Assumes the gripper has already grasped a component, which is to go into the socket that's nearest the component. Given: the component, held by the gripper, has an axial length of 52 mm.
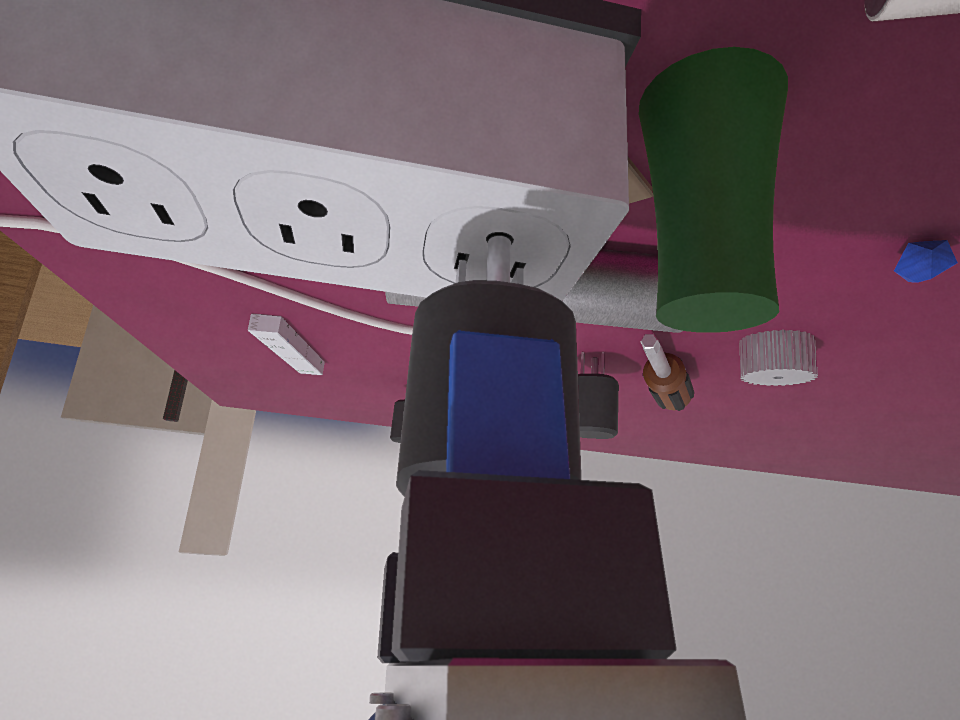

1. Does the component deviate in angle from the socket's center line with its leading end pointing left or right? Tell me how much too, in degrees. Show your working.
Leading end at [493, 257]
10 mm back along its center line: [492, 297]
If it were straight, that would be at [490, 299]
The difference has a component of 1.3 px right
At about 4.8 px/mm, that's 1.3 / 4.8 = 0.3 mm
Its rear end leans asin(0.3 / 10) = 2° that way, so its leading end points left
So: left, 2°
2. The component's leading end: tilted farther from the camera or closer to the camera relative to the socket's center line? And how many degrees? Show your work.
Leading end at [493, 257]
10 mm back along its center line: [492, 297]
If it were straight, that would be at [490, 299]
The difference has a component of 1.8 px closer to the camera
At about 2.19 px/mm, that's 1.8 / 2.19 = 0.8 mm
Its rear end leans asin(0.8 / 10) = 5° that way, so its leading end points farther from the camera
So: farther, 5°
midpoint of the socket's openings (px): [494, 254]
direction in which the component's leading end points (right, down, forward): [0.04, -0.90, 0.43]
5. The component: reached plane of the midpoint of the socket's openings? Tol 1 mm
yes
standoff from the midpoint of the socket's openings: 0.8 mm
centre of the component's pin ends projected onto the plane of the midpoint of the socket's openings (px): [494, 254]
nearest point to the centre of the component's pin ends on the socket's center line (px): [493, 257]
